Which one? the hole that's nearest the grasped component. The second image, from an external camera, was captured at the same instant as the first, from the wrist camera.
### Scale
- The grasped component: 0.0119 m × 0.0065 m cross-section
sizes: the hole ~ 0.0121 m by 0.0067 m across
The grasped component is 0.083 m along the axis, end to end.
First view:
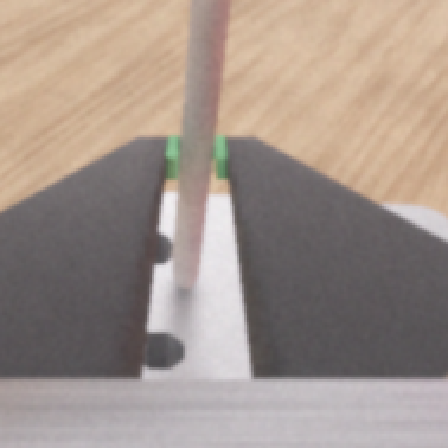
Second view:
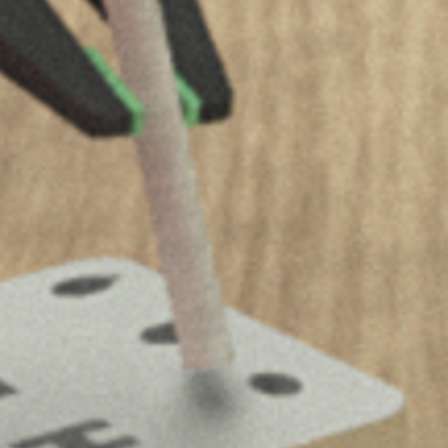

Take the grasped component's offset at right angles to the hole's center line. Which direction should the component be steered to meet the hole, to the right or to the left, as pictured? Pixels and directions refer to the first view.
It should be steered to the left.

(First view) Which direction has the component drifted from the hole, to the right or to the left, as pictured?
It has drifted to the right.

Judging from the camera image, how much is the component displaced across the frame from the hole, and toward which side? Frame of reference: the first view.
6 mm toward the right

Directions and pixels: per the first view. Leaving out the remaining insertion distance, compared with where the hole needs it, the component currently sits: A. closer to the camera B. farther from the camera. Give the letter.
A

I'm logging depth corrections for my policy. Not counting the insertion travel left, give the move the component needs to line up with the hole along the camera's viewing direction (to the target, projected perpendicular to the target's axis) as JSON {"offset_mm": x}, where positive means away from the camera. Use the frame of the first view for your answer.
{"offset_mm": 8}

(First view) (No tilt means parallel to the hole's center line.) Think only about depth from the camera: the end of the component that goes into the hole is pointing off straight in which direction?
Away from the camera
